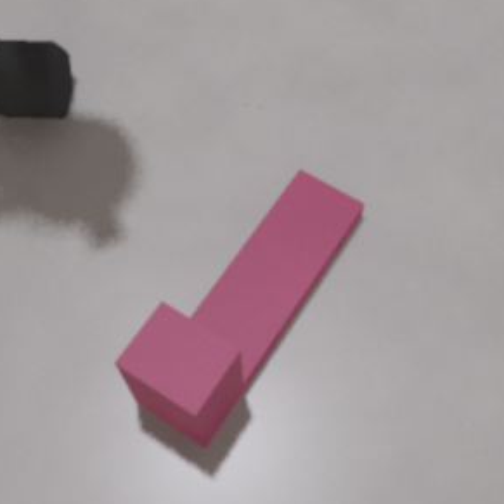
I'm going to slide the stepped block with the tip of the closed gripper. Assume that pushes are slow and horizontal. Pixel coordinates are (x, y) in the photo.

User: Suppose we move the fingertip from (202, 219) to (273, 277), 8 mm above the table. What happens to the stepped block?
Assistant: It slides, and turns clockwise by about 20° (seen from above).
